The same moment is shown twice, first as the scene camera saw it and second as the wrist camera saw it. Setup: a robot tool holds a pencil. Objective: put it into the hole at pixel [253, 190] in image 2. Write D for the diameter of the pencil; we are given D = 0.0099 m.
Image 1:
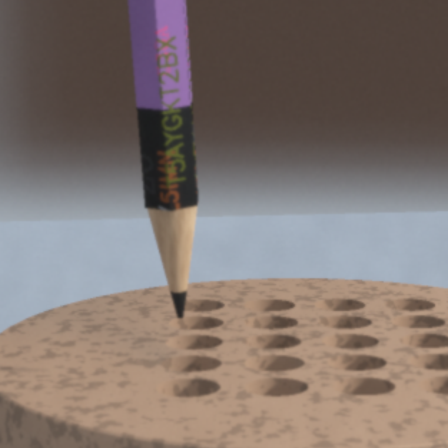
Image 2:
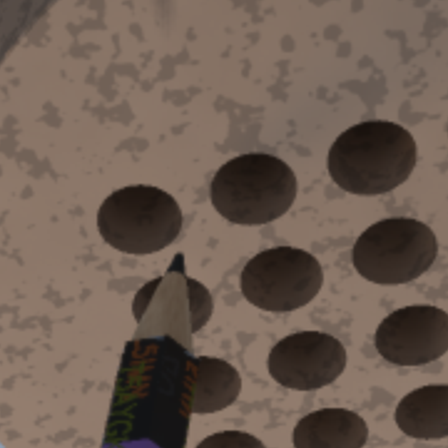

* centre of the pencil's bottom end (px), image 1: [180, 317]
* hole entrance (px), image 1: [191, 363]
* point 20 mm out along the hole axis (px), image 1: [189, 254]
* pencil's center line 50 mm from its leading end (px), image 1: [158, 23]
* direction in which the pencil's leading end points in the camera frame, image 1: [0.02, 0.93, 0.37]
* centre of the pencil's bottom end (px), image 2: [179, 255]
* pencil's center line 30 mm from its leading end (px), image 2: [147, 424]
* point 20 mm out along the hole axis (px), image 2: [261, 292]
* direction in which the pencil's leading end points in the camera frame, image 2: [0.17, -0.74, 0.65]
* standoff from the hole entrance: 10.9 mm
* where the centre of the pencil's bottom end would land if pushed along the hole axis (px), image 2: [178, 201]
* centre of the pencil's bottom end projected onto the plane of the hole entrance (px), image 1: [181, 378]

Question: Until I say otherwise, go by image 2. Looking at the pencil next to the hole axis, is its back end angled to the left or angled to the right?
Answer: left

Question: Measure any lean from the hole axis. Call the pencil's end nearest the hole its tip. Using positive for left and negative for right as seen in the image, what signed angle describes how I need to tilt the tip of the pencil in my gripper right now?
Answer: 7.6°

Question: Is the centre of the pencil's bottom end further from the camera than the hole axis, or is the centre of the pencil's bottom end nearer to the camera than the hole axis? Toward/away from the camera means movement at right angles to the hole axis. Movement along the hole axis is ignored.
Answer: further

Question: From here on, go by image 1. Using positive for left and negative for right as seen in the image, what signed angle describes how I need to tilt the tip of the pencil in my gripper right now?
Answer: 3.0°

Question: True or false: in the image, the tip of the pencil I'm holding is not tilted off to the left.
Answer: True
